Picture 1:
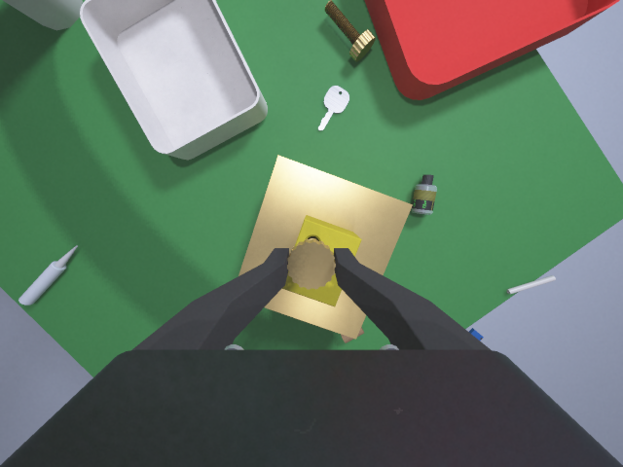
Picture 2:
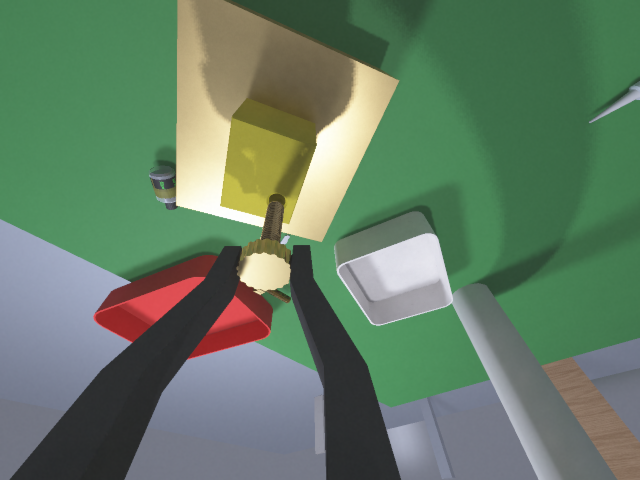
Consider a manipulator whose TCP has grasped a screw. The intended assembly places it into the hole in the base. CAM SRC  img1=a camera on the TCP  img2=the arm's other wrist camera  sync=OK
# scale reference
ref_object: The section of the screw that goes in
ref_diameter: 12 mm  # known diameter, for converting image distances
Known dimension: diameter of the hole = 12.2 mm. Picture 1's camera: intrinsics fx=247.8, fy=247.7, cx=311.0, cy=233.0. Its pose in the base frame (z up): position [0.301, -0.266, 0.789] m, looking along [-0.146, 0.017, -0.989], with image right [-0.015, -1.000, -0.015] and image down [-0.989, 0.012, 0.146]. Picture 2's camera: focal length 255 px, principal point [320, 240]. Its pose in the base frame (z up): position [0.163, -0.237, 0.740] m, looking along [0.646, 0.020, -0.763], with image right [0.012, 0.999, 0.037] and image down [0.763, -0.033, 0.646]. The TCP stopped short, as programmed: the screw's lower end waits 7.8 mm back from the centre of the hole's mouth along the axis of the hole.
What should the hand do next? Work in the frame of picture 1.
It's lined up and straight, so push it straight in.
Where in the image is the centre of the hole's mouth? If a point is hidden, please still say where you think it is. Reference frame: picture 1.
[312, 243]
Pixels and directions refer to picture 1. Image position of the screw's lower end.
[312, 245]
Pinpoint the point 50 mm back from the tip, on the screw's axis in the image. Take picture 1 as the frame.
[311, 260]
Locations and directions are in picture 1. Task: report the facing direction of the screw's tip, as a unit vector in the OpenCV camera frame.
[0.02, -0.15, 0.99]
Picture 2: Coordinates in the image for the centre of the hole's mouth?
[276, 201]
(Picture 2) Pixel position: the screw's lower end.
[275, 207]
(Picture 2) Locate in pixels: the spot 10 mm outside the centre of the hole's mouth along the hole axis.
[275, 209]
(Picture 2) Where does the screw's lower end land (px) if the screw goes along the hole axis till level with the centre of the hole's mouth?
[276, 201]
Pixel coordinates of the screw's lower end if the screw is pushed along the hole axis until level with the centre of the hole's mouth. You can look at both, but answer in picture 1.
[312, 243]
